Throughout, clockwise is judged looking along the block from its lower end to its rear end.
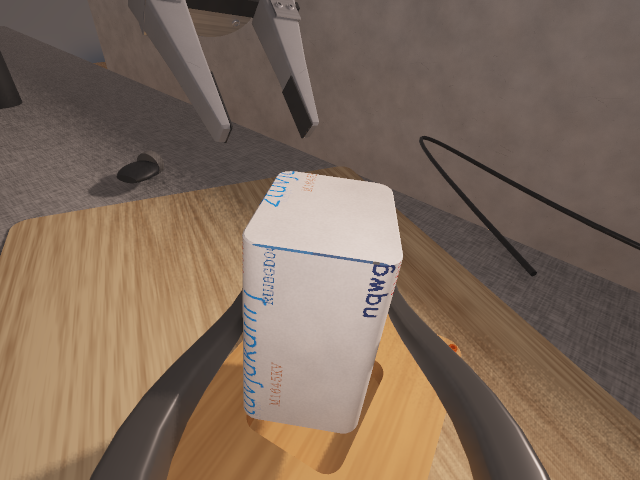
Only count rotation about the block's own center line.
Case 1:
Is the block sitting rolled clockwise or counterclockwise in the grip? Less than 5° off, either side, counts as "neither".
counterclockwise
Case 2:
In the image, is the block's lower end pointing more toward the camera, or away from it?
away
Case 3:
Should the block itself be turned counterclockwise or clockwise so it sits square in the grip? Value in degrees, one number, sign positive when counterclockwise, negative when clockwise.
-6
